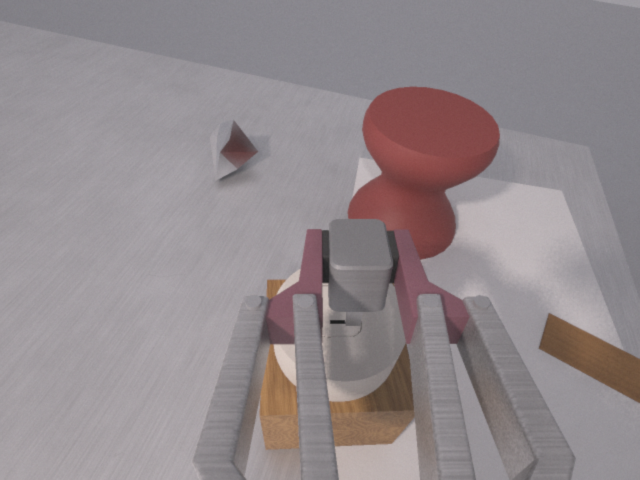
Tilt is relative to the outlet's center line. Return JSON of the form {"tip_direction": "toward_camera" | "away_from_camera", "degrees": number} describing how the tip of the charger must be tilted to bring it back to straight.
{"tip_direction": "away_from_camera", "degrees": 6}

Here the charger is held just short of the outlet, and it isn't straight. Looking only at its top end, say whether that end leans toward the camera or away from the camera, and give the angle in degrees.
Away from the camera, 6°

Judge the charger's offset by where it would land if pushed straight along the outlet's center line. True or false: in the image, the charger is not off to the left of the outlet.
True

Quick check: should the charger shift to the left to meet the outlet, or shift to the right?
It should shift to the left.

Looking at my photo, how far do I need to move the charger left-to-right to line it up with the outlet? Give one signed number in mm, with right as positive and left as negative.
-6.9 mm

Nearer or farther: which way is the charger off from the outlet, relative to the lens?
Nearer

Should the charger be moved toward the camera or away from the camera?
away from the camera

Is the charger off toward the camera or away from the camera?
toward the camera

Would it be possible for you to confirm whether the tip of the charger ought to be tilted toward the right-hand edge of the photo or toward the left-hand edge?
It ought to be tilted toward the left-hand edge.

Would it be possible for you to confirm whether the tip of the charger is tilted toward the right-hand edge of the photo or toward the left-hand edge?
It is tilted toward the right-hand edge.
